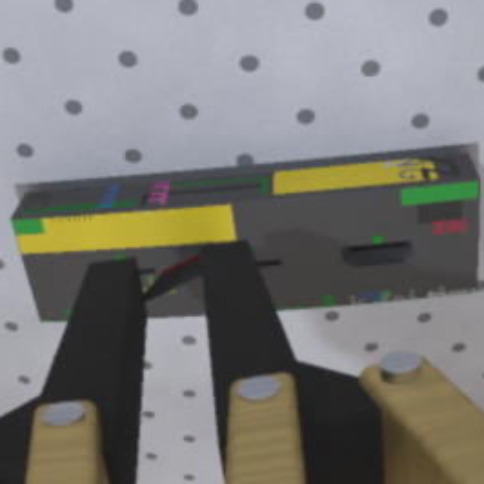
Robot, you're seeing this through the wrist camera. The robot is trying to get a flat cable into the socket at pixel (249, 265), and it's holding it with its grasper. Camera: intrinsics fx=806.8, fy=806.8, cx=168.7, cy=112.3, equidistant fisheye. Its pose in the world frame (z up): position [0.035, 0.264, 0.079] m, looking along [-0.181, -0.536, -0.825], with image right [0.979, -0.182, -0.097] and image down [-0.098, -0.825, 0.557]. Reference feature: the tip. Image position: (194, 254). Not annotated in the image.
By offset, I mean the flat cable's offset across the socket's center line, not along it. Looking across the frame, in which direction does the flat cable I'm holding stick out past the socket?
To the left.
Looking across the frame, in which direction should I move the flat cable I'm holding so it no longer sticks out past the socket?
To the right.
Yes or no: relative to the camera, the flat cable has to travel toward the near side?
No
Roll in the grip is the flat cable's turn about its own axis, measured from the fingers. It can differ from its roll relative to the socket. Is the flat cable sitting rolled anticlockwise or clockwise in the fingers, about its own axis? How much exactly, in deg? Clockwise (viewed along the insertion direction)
Anticlockwise, 17°
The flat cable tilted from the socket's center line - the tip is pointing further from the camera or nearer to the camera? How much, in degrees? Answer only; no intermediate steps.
Further, 21°
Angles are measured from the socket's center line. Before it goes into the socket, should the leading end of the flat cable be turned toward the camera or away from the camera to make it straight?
toward
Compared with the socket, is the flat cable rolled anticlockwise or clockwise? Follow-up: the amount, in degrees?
Anticlockwise, 20°
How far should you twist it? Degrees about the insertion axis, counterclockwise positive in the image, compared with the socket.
-20
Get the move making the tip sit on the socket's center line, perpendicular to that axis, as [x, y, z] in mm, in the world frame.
[10.3, -4.1, 0.8]
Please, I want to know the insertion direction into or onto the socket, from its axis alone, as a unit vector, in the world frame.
[0.00, -0.19, -0.98]
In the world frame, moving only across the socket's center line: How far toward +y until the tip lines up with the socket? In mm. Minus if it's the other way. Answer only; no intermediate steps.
-4.1
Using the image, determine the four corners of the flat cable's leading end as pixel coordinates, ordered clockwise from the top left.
(167, 265), (221, 241), (222, 244), (168, 268)
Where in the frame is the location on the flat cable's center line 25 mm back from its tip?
(173, 283)
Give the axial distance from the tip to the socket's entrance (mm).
1.3 mm
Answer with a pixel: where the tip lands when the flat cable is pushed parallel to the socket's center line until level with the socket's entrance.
(195, 251)
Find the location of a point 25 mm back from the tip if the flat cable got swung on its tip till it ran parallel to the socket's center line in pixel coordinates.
(179, 334)
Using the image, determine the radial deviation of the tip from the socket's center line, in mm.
11.1 mm
